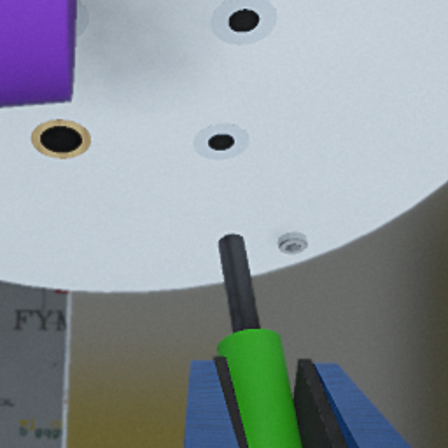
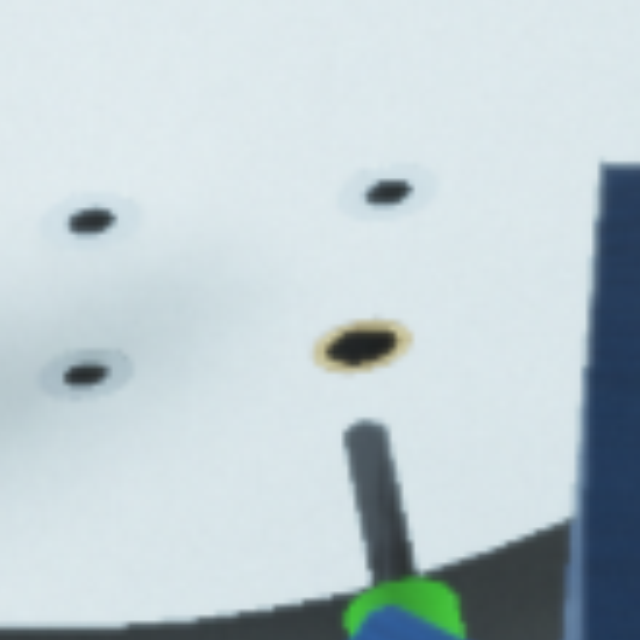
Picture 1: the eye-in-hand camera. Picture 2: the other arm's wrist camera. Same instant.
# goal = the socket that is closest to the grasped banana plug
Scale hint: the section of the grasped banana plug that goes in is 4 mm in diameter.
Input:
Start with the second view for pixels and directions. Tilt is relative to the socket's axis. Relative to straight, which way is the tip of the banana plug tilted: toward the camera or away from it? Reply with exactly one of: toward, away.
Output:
away

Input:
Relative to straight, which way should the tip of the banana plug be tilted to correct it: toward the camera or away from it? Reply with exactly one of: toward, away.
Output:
toward

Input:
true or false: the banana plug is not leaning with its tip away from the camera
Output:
false

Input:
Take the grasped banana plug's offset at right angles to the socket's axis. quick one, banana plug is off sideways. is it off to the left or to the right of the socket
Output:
to the left

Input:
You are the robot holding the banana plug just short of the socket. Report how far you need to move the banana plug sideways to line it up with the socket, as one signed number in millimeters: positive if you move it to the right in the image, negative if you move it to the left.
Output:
+6 mm

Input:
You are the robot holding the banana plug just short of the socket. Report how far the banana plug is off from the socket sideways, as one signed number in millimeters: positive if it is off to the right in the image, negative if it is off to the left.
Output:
-6 mm

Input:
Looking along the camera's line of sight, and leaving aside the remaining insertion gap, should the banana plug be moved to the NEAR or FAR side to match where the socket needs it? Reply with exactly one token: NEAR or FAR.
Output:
FAR

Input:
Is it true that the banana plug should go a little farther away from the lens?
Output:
Yes

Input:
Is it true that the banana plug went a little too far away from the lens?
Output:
No
